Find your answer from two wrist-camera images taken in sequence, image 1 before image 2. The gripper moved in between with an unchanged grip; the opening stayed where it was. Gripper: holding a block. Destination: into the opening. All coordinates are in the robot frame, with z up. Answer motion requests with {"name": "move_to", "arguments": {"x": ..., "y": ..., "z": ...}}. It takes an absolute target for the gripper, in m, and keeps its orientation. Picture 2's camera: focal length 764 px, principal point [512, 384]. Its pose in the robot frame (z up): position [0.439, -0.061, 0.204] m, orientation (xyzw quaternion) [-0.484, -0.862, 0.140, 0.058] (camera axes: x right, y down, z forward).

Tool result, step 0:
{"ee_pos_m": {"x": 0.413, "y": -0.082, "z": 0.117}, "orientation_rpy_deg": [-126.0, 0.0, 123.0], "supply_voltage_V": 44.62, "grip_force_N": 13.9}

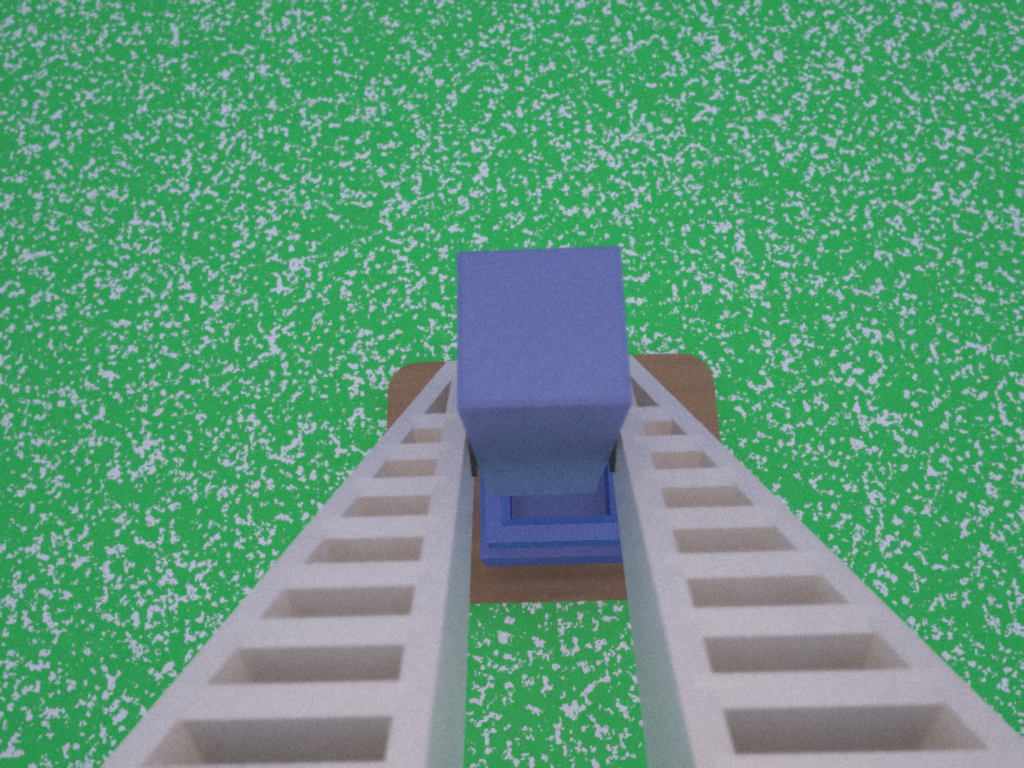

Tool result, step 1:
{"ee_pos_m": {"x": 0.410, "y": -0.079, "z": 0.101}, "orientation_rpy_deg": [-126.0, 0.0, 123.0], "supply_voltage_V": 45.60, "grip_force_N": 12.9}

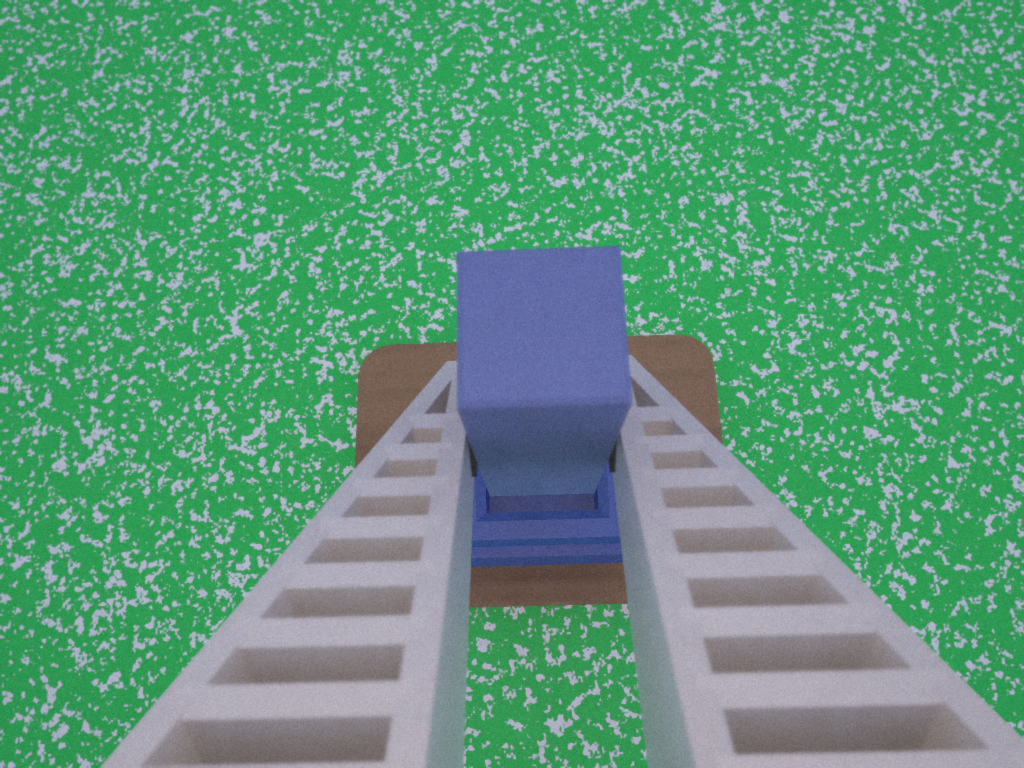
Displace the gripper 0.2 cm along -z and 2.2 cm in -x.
{"name": "move_to", "arguments": {"x": 0.388, "y": -0.079, "z": 0.099}}

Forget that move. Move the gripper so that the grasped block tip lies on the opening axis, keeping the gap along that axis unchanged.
{"name": "move_to", "arguments": {"x": 0.410, "y": -0.079, "z": 0.101}}
